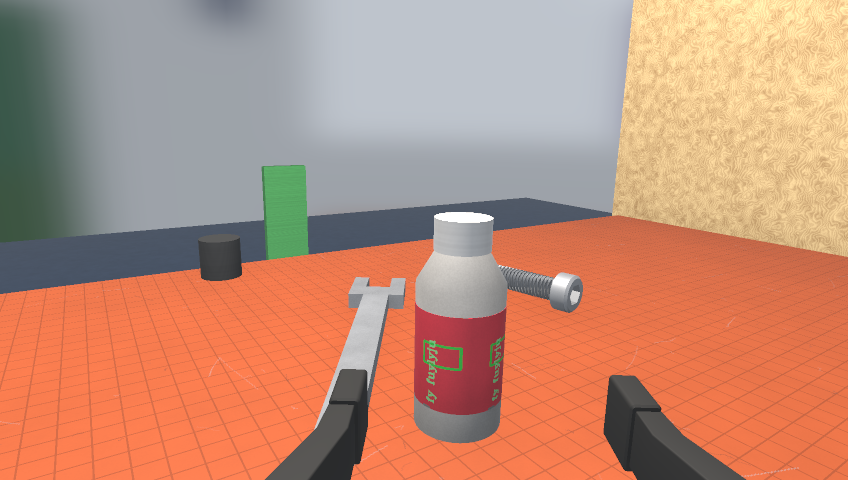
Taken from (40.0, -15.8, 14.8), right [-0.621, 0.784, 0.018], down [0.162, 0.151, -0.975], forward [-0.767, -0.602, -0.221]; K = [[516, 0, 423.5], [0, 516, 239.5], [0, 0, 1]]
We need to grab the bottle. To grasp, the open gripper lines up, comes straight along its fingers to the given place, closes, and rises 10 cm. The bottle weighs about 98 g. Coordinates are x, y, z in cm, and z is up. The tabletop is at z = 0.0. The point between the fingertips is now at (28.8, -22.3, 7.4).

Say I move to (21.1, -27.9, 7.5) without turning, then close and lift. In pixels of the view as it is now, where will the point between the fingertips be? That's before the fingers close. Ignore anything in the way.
(470, 290)

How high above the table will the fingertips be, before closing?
7.5 cm

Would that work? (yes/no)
no
